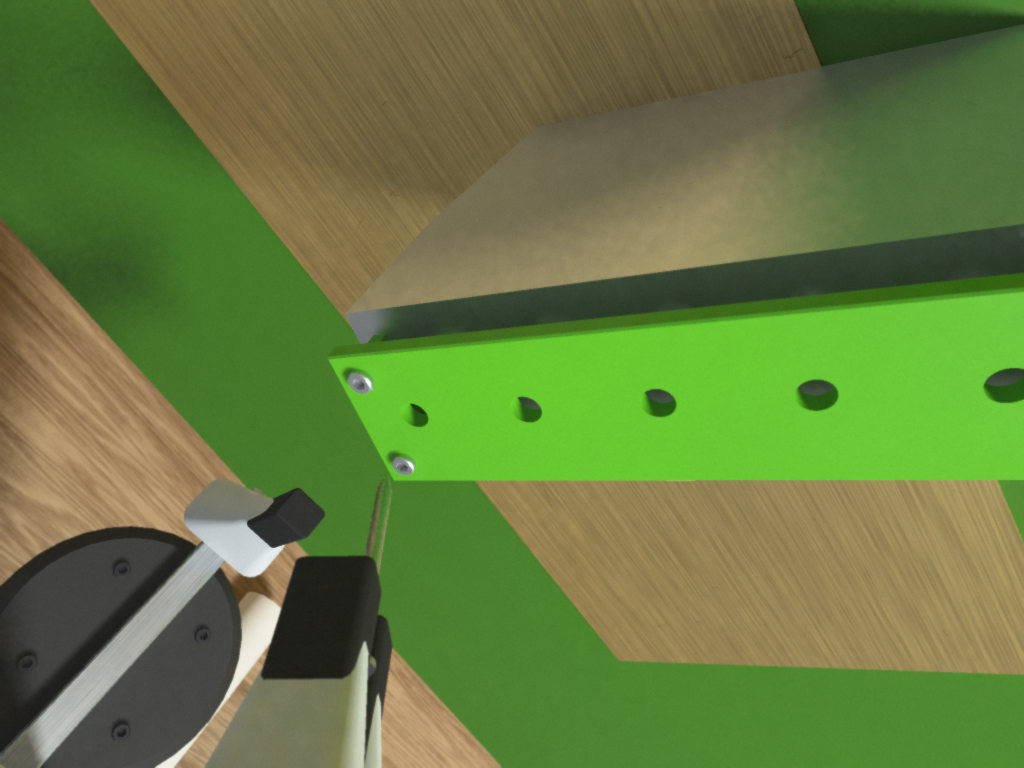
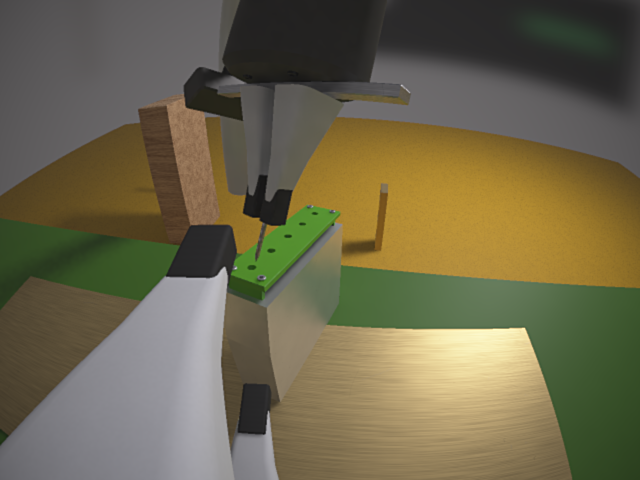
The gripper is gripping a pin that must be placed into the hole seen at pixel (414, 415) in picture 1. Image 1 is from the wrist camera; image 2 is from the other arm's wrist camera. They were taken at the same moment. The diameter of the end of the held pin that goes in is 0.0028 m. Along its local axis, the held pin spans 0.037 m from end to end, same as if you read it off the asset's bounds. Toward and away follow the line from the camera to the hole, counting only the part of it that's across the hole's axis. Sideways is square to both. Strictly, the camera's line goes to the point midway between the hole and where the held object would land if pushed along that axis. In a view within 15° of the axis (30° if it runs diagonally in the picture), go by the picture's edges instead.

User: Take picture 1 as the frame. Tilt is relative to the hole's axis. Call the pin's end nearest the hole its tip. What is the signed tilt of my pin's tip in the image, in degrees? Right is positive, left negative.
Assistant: -16.8°
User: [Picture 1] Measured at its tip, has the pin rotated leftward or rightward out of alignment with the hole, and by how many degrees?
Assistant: Leftward, 16.8°
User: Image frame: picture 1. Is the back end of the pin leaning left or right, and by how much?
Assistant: Right, 16.8°
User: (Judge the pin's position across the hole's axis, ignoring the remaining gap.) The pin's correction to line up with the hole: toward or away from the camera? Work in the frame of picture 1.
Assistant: Toward
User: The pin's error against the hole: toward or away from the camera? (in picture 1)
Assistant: Away
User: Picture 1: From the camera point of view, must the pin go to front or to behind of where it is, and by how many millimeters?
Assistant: To front, 8 mm
